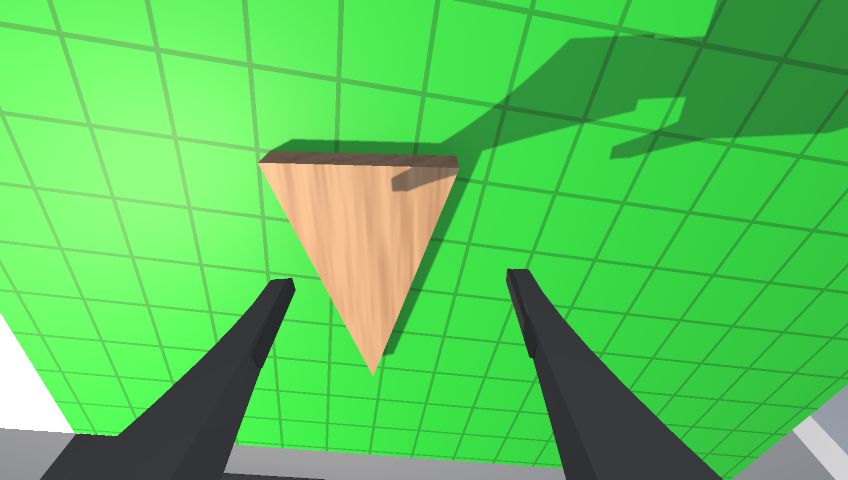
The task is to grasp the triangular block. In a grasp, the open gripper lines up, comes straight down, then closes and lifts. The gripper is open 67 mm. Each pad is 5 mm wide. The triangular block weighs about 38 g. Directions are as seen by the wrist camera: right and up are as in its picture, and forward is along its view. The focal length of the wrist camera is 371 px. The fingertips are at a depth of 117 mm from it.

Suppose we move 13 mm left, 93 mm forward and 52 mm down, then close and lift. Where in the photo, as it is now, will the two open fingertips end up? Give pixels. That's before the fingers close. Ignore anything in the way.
(329, 356) and (447, 351)

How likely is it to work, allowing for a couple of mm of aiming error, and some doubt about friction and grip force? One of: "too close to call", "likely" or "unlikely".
likely

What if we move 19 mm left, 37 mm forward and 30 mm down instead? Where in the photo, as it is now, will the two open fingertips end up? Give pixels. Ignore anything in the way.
(279, 345) and (440, 338)

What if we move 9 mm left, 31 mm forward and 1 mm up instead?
(300, 271) and (467, 264)

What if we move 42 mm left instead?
(162, 283) and (372, 274)

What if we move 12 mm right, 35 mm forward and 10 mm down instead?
(354, 297) and (517, 290)

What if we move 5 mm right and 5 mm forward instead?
(314, 281) and (518, 273)

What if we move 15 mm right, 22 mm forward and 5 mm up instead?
(355, 262) and (534, 254)
